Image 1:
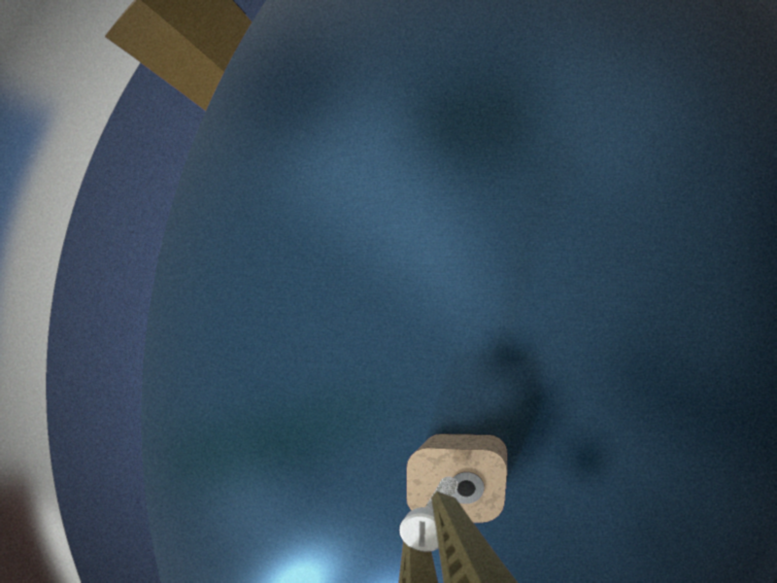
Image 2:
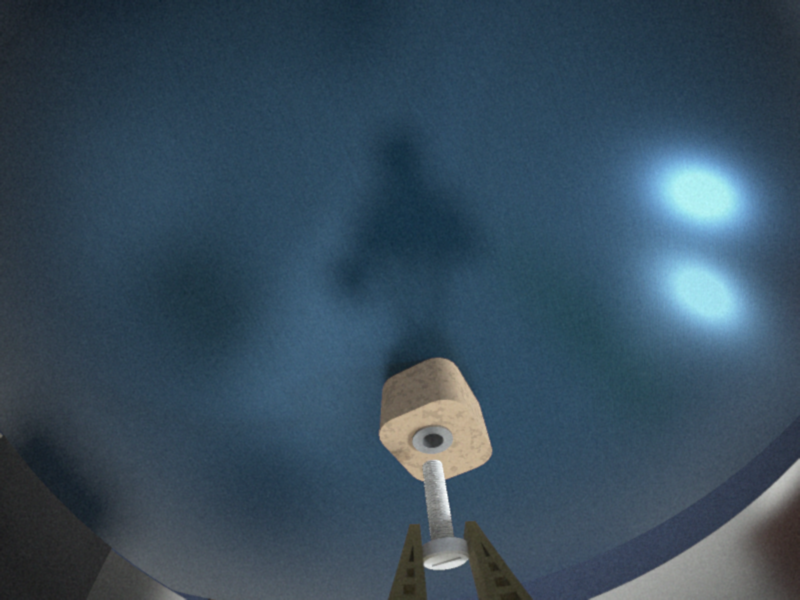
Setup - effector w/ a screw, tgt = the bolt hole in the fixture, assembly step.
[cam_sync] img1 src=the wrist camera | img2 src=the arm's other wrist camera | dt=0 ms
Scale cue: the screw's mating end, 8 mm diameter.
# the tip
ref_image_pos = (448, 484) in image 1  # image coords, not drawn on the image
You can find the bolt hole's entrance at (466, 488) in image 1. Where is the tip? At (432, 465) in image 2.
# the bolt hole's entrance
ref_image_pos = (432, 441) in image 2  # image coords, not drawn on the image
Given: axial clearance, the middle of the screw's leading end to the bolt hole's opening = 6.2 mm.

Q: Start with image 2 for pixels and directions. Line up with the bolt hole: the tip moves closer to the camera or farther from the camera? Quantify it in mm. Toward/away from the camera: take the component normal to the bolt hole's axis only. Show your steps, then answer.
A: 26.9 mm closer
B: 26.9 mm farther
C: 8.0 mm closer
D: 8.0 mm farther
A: Image 2: tip at (432, 465), bolt hole at (432, 441)
Image 1: tip at (448, 484), bolt hole at (466, 488)
Let g be the gap along the axis, d the offset away from image 2's camera, and s the offset to the right in image 2
s ≈ -1.2 mm
In image 2 it looks 9.9 mm out along the axis: 0.73 g + 0.68 d = 9.9
In image 1 it looks -7.7 mm across the axis (right is positive): -0.99 d - 0.15 s = -7.7
Solving: g = 6.1 mm, d = 8.0 mm
Answer: C

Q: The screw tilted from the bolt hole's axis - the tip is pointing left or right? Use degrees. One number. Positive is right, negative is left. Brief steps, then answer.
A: Tip at (432, 465)
30 mm back along its center line: (441, 530)
If it were straight, that would be at (437, 530)
The difference has a component of 3.5 px right
At about 3.01 px/mm, that's 3.5 / 3.01 = 1.2 mm
Its rear end leans asin(1.2 / 30) = 2° that way, so its tip points left
Answer: -2
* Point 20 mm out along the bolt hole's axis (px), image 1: (459, 507)
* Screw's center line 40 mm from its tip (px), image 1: (424, 530)
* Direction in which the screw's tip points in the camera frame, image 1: [0.36, 0.15, 0.92]
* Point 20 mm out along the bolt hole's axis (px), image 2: (436, 480)
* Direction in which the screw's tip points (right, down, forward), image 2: [-0.04, -0.39, 0.92]
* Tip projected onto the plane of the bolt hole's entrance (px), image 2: (431, 454)
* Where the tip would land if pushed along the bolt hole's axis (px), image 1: (451, 479)
